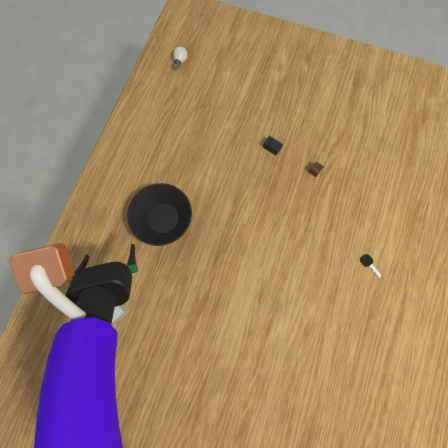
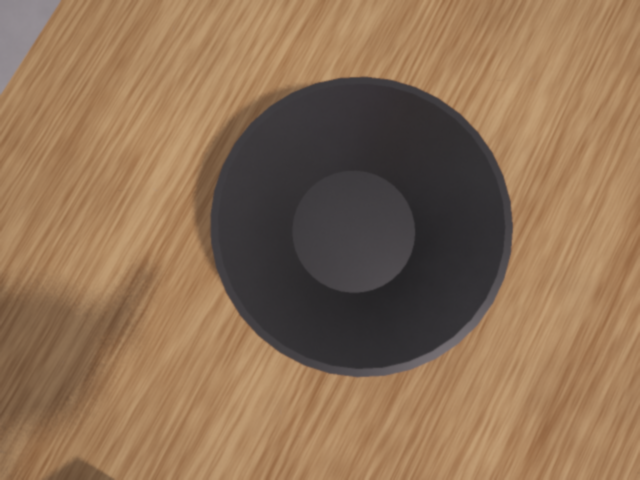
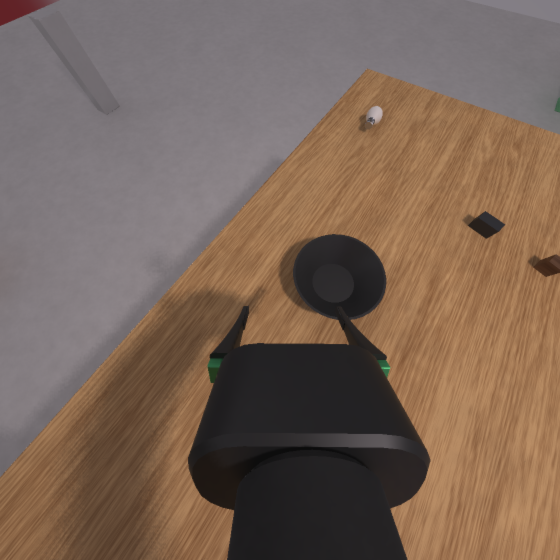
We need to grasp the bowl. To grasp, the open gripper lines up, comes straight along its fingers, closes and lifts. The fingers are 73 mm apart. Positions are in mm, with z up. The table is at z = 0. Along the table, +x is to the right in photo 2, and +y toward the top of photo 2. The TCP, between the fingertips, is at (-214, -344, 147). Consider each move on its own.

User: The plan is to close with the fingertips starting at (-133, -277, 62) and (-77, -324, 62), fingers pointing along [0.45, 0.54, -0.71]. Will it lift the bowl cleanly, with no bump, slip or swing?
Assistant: No

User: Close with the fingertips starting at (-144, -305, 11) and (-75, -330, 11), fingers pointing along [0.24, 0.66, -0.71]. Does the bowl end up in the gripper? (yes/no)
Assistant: no

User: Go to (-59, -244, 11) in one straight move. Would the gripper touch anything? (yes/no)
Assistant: yes

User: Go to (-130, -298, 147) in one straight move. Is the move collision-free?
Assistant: Yes.
